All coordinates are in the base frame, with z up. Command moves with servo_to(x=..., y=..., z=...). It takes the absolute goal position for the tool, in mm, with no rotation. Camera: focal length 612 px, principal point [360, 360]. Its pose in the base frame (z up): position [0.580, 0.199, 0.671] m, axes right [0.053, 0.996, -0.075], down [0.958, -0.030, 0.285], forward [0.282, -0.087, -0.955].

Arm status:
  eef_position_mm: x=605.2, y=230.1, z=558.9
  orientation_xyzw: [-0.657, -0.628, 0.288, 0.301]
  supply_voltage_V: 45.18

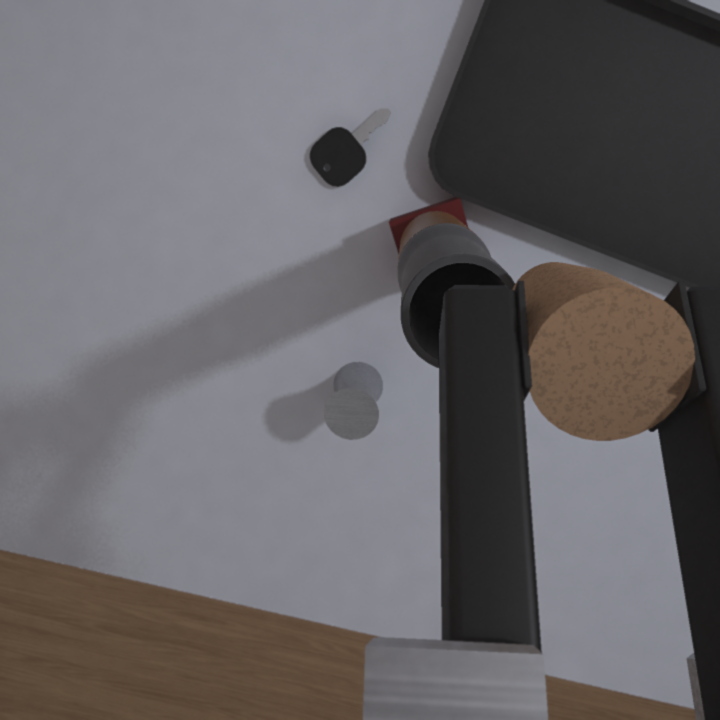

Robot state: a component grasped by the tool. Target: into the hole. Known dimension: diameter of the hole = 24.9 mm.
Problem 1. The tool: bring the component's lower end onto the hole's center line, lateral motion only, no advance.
servo_to(x=608.2, y=210.1, z=558.9)
